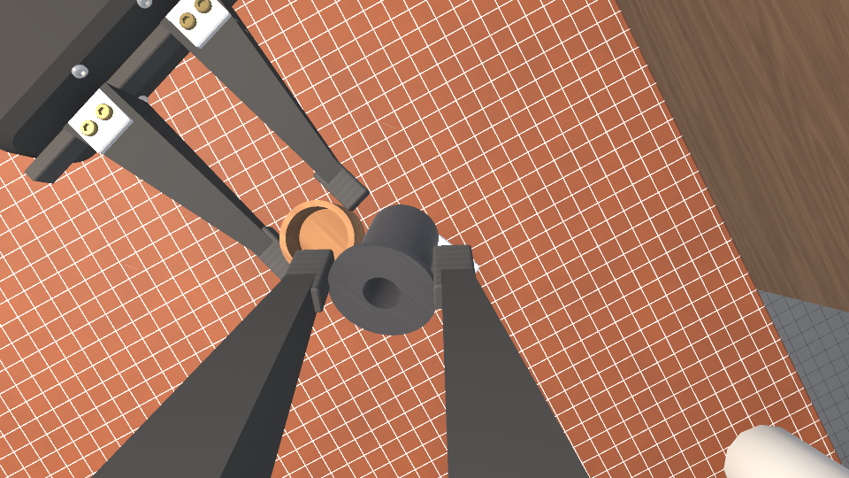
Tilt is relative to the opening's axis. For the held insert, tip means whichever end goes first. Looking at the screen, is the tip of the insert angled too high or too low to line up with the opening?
Too high
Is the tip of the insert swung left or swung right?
It's swung right.
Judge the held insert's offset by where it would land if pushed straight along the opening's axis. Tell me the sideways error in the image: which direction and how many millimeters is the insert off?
Right, 31.0 mm
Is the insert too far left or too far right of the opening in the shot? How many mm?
Right, 31.0 mm
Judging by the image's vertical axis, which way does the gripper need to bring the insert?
Down
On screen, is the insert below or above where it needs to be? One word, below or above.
above
